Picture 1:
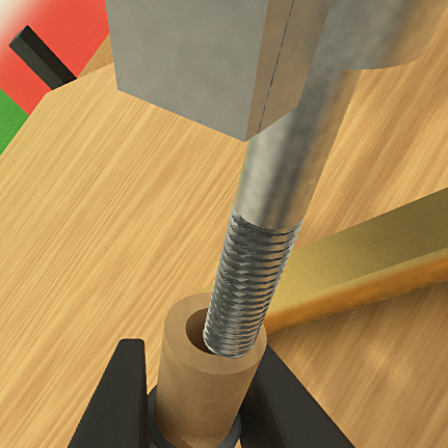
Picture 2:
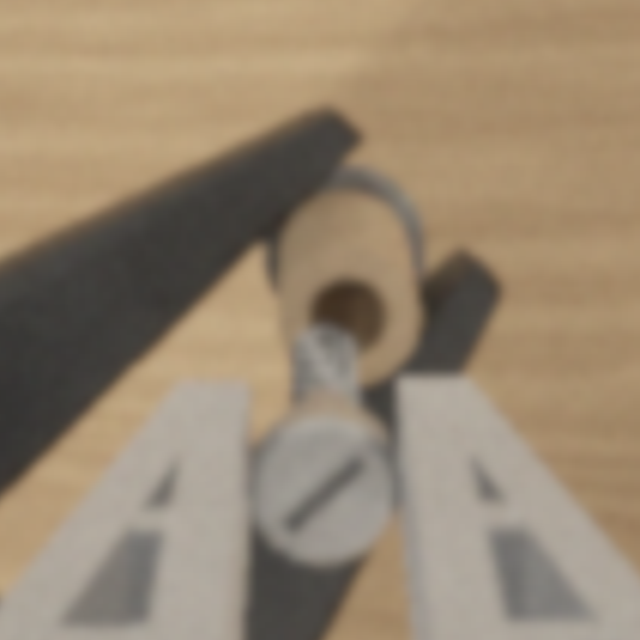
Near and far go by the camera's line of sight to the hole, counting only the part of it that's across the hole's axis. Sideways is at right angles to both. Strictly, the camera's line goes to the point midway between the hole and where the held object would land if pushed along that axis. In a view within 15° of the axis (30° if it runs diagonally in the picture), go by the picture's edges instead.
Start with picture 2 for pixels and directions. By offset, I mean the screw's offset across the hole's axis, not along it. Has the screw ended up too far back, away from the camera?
Yes
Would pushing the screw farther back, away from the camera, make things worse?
Yes
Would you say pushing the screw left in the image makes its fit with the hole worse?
Yes
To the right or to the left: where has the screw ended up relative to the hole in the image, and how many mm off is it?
To the left, 2 mm
